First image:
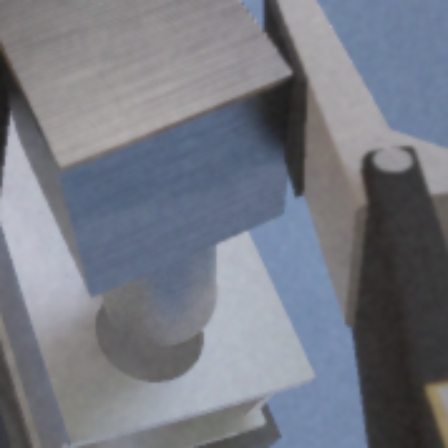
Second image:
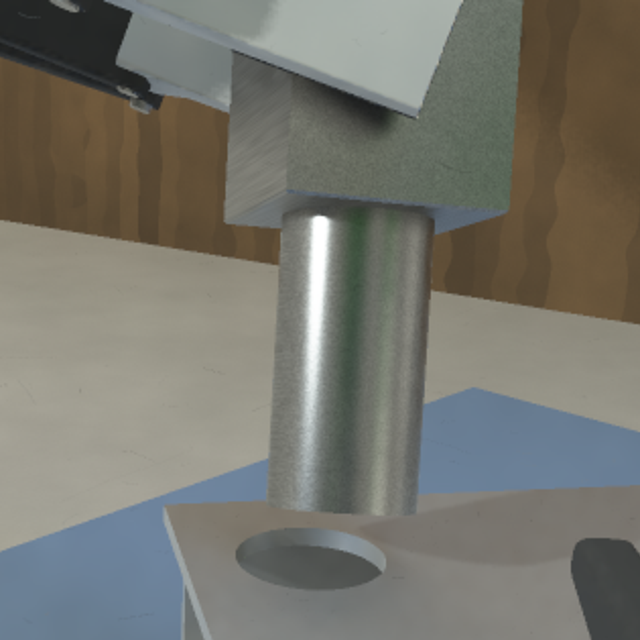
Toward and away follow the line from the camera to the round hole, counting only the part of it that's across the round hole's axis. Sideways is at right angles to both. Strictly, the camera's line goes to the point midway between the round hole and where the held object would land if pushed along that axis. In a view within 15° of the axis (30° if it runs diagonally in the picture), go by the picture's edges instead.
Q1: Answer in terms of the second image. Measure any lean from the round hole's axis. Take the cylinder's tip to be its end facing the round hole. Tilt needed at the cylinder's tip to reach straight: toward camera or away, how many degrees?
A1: Away, 19°
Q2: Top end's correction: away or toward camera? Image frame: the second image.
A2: toward
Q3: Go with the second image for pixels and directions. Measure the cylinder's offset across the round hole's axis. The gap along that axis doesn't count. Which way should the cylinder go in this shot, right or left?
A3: It should go left.
